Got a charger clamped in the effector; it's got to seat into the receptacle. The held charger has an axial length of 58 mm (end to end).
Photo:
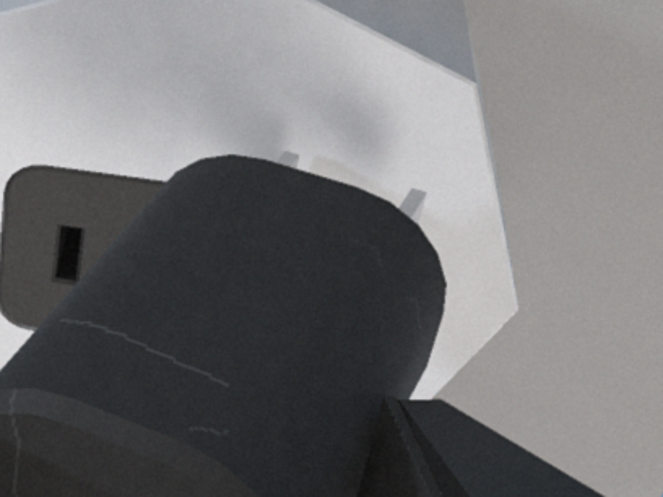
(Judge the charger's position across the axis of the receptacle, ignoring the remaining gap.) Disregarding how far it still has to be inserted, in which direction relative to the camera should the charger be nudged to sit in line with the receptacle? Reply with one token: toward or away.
away
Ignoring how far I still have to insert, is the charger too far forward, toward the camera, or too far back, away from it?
It's too far forward.
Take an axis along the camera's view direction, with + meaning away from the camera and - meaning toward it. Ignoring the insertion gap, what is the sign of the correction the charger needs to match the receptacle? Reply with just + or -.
+
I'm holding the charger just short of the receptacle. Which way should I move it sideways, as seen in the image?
Left.
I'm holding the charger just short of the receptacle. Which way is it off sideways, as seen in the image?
Right.
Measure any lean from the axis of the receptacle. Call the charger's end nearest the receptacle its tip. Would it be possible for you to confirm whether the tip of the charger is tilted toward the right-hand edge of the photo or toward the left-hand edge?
It is tilted toward the right-hand edge.
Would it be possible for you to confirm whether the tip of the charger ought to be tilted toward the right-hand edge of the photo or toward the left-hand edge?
It ought to be tilted toward the left-hand edge.
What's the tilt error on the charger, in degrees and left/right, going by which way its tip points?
18° right
